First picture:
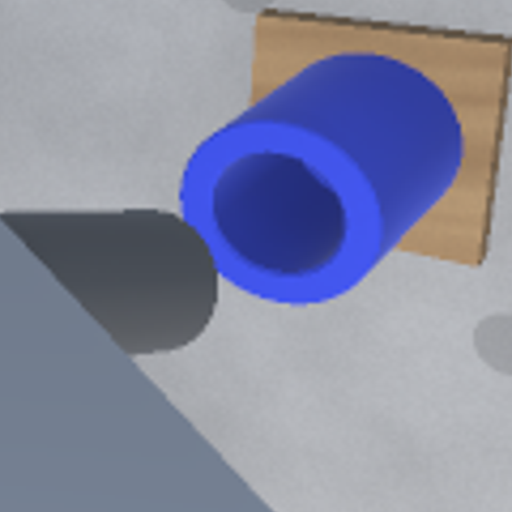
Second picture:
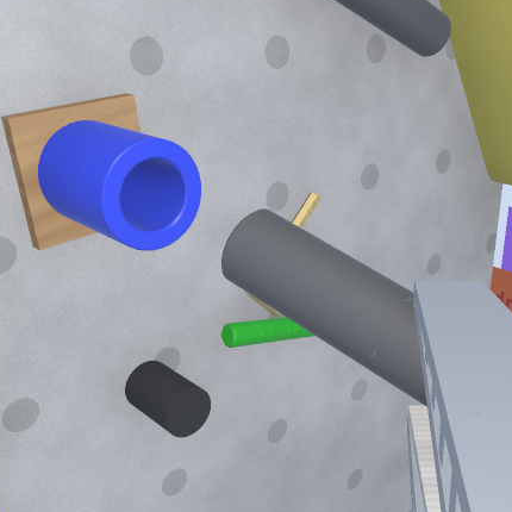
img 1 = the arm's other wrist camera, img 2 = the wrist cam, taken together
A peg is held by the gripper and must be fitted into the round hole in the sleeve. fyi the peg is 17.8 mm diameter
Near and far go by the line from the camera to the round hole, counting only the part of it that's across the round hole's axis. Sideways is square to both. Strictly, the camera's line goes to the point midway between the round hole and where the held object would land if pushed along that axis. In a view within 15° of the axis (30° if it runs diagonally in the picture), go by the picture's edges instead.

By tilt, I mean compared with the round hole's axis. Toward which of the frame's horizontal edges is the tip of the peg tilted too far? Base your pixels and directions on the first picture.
Toward the bottom edge

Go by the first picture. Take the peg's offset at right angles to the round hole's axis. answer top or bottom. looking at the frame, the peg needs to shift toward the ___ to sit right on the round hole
bottom

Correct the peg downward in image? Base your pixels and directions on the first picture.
Yes

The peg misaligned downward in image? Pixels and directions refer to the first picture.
No
